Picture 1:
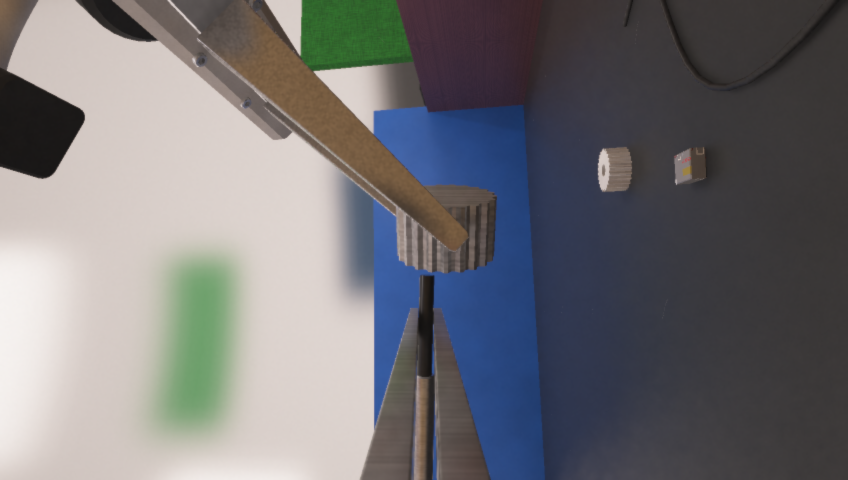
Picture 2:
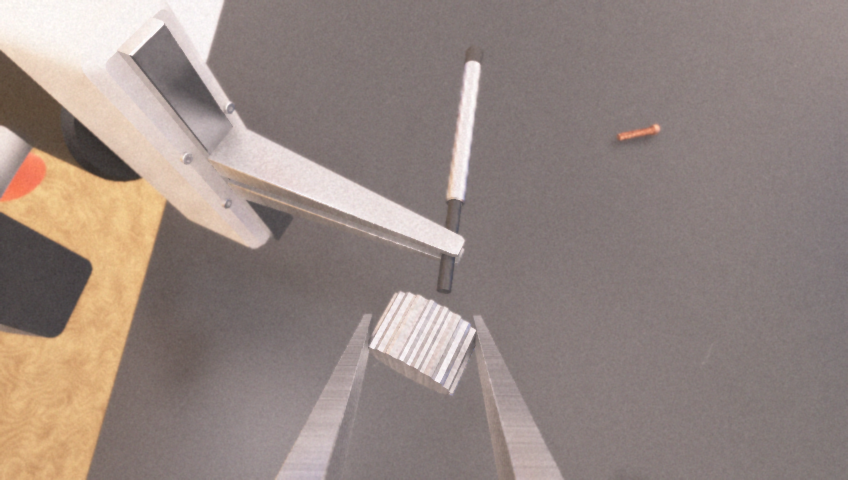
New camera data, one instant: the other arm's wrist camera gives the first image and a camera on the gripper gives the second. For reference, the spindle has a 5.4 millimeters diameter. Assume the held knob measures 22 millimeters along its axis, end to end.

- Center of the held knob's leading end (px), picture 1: [445, 254]
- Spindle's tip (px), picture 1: [427, 275]
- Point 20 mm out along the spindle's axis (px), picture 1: [428, 221]
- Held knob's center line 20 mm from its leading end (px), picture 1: [445, 200]
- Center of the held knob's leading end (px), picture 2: [435, 316]
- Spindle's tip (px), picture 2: [443, 291]
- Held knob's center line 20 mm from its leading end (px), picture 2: [410, 366]
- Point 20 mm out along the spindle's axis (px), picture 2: [436, 346]
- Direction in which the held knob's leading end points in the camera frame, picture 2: [0.46, -0.81, 0.37]
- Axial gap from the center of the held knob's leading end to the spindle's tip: 0.80 cm
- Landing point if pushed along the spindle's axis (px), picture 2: [438, 296]
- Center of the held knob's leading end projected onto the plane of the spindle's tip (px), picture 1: [444, 276]
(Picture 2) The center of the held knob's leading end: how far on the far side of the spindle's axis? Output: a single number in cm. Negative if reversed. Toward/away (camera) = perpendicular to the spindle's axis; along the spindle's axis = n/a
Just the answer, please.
0.66
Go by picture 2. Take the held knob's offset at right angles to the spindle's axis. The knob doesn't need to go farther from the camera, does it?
No, it doesn't.
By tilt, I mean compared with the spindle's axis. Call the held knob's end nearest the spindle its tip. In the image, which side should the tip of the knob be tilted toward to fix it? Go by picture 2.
Left
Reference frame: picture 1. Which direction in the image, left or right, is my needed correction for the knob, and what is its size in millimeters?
Left, 6.5 mm
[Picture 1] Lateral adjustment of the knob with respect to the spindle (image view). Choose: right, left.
Left
